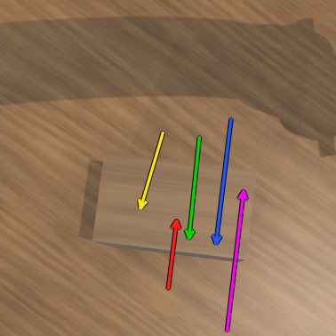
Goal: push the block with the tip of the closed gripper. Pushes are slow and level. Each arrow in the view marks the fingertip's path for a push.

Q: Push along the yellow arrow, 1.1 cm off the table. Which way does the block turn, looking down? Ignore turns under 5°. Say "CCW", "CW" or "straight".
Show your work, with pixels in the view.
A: The push goes from (162, 132) to (140, 207).
In the view, it goes mostly down.
The center of mass is at (176, 211). Projected to the push's height, it's at (177, 215).
The push's line passes left of the center of mass.
Pushing down, left of the center of mass, turns it counterclockwise.
Answer: CCW
